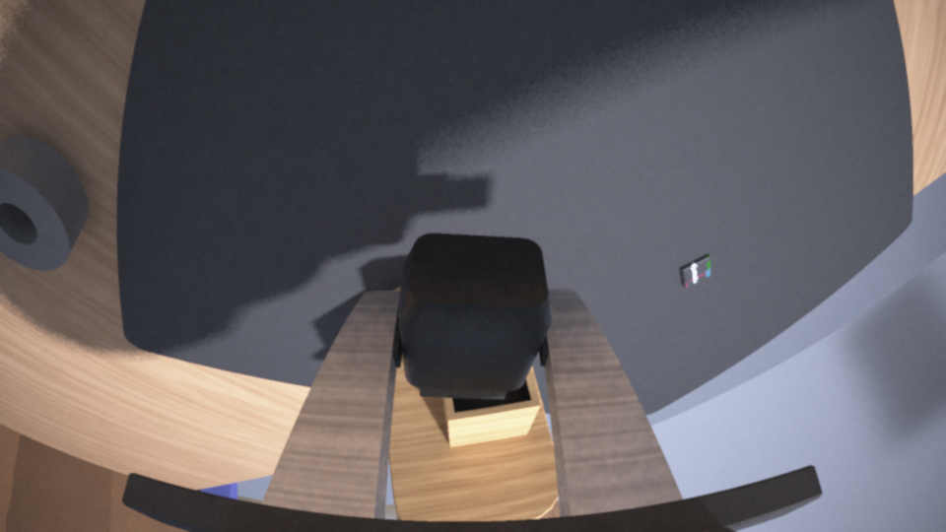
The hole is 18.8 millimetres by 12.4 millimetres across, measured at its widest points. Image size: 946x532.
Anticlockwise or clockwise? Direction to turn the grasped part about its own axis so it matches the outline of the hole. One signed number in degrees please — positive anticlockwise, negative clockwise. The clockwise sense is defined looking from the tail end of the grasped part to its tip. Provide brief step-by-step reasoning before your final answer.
Across its tip, its midline runs from (421, 372) to (502, 375)
Matched to the hole, that would run from (421, 378) to (501, 369)
So it's rolled about 9° clockwise
So: +9

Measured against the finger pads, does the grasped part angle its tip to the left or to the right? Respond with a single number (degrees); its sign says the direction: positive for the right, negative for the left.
-5

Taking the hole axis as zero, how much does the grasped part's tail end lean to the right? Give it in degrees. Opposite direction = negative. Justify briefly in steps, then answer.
Tip at (462, 374)
30 mm back along its center line: (474, 296)
If it were straight, that would be at (463, 295)
The difference has a component of 11.3 px to the right
At about 6.1 px/mm, that's 11.3 / 6.1 = 1.9 mm
Its tail end leans asin(1.9 / 30) = 4° that way, so its tip points to the left
So: +4

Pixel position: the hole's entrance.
(488, 383)

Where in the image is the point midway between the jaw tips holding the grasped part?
(469, 296)

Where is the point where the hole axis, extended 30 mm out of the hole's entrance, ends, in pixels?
(498, 317)

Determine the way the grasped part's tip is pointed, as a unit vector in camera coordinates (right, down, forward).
[-0.09, 0.64, 0.76]

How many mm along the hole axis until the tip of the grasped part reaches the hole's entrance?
9.1 mm

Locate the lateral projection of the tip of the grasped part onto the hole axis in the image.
(491, 367)

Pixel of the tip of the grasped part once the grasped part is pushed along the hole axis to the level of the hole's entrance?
(462, 390)

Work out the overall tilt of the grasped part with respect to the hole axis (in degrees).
4
